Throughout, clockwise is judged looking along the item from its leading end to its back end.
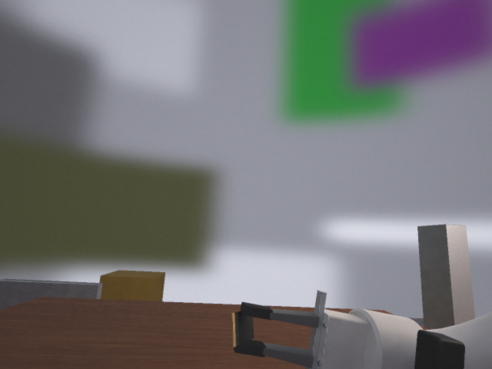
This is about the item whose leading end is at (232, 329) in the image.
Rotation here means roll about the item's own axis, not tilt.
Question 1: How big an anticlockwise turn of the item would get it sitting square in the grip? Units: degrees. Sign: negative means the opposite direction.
-17

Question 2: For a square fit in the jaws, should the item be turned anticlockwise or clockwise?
clockwise
